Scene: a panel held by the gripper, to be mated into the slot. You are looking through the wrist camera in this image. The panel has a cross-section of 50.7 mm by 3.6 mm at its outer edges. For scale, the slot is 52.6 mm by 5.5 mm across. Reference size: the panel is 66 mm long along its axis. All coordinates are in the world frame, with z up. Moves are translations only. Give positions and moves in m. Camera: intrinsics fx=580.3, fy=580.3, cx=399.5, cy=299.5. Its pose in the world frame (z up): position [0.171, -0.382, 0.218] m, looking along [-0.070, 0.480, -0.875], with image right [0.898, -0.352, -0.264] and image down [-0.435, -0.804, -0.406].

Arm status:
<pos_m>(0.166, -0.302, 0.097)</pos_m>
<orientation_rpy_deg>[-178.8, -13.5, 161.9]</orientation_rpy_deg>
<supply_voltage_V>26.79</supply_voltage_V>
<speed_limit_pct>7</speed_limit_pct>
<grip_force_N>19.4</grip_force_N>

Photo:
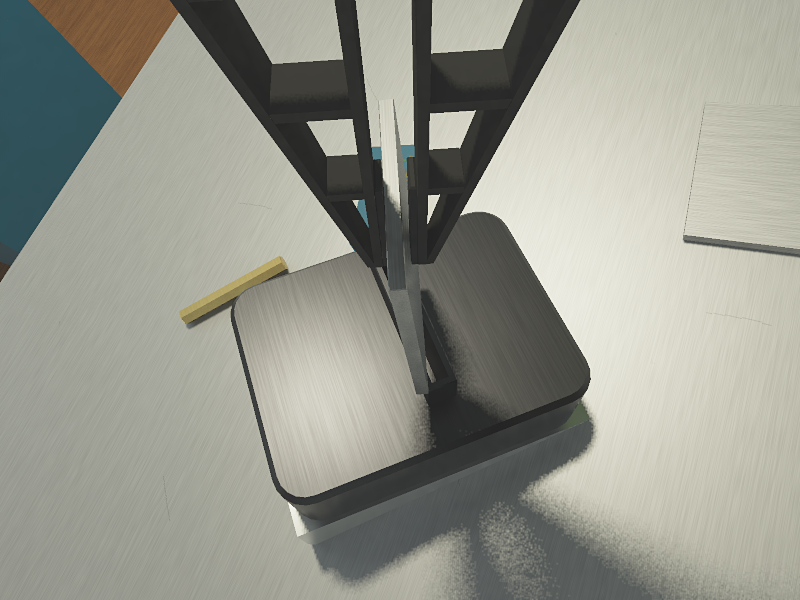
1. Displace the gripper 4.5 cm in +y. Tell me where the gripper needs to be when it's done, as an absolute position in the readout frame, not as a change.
(0.166, -0.257, 0.097)

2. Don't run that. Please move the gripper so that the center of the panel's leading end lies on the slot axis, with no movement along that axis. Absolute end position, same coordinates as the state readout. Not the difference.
(0.165, -0.297, 0.097)
